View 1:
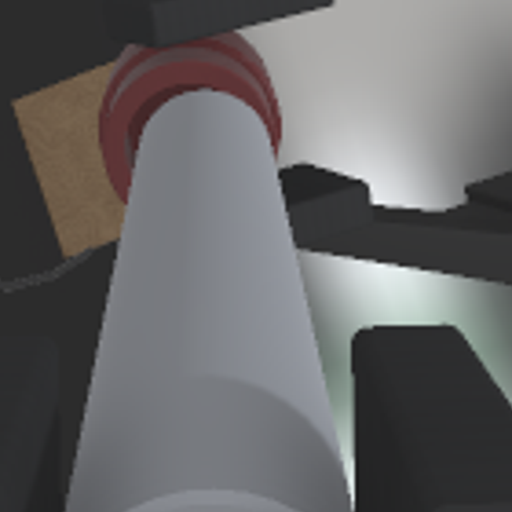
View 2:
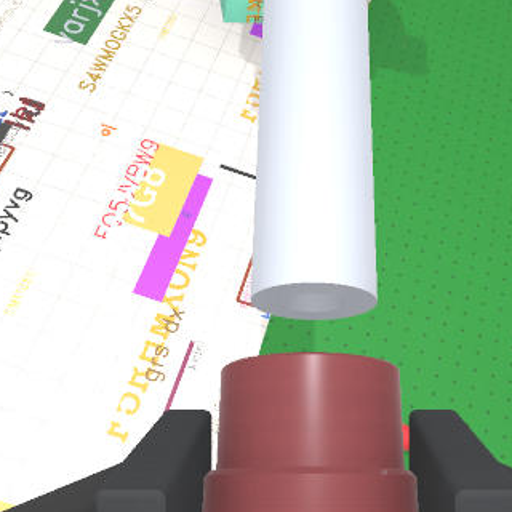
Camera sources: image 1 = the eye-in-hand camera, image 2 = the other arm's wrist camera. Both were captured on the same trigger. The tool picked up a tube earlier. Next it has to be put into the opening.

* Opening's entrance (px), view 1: (190,147)
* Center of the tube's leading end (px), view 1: (205,156)
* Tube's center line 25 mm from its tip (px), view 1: (205,200)
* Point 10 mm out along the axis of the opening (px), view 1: (190,163)
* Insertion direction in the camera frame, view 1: [-0.02, -0.09, 1.00]
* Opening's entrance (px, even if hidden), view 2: (310,370)
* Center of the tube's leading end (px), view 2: (313,302)
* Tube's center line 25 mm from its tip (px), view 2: (314,155)
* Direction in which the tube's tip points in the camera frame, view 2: [-0.01, 0.92, -0.38]
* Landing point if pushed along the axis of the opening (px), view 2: (313,367)
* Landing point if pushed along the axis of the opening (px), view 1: (204,141)
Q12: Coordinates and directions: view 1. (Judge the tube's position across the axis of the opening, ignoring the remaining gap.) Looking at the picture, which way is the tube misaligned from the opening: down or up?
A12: Up
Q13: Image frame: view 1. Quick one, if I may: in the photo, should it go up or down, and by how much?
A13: Down, 0.9 mm
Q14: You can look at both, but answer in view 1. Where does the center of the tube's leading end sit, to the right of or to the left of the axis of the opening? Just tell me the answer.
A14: Right
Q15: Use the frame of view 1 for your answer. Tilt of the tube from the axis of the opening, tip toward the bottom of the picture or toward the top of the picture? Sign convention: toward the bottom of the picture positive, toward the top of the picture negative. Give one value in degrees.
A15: 0
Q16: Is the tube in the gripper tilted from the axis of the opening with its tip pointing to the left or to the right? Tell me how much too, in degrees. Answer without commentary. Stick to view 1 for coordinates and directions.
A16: 0°
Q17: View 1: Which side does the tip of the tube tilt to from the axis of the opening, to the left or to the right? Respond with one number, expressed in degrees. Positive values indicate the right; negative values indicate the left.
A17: 0
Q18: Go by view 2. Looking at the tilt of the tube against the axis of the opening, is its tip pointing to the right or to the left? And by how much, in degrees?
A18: 0°
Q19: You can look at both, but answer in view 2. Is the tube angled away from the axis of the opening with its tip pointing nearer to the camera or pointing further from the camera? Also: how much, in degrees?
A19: 0°
